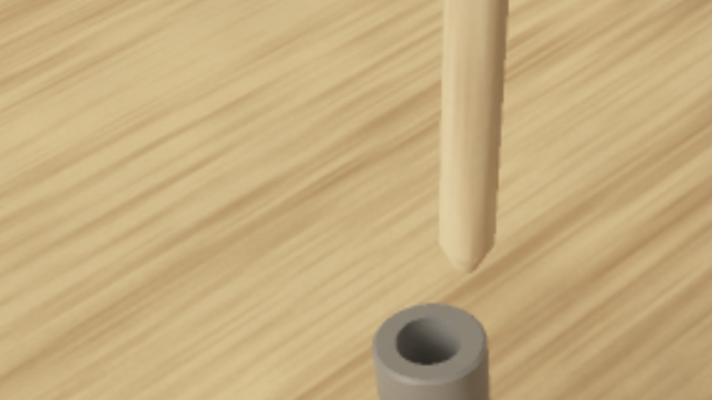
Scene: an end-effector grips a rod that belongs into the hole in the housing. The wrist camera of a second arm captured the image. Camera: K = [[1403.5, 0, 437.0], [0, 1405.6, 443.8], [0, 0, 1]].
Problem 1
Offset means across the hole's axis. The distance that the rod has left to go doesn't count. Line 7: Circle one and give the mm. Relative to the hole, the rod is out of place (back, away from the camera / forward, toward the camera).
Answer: Back, away from the camera, 0.6 mm
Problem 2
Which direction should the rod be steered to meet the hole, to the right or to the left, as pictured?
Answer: It should be steered to the left.
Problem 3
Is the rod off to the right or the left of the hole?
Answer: It's off to the right.
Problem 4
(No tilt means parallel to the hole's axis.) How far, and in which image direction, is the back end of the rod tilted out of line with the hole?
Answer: 5° to the right
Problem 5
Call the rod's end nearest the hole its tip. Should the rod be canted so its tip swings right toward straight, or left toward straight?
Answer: Right
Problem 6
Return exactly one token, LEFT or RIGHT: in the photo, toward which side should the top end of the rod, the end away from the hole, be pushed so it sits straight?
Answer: LEFT
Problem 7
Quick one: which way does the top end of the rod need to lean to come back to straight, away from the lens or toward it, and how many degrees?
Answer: Toward the lens, 2°
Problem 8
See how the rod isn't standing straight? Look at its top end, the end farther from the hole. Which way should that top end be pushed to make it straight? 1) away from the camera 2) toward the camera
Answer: 2
